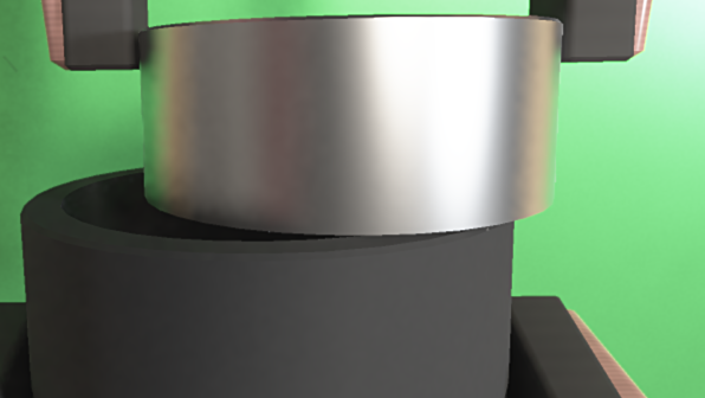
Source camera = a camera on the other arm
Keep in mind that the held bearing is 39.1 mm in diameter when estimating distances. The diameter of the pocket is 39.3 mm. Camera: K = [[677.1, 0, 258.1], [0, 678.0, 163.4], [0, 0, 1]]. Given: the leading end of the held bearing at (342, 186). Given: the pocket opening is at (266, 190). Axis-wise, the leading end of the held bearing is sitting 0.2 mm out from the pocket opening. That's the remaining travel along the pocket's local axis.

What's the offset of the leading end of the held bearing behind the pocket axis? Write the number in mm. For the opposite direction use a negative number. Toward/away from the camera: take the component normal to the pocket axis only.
1.2

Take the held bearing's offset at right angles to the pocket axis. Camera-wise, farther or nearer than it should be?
Farther
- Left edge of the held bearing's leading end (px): (150, 187)
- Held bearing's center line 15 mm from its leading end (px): (342, 34)
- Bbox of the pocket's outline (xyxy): [62, 162, 471, 241]
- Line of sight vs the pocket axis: 79°
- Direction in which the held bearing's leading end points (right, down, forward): [0.02, 0.99, 0.14]
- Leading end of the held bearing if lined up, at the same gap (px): (266, 189)
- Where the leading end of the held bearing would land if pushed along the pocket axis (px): (342, 188)
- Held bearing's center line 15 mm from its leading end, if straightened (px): (342, 34)
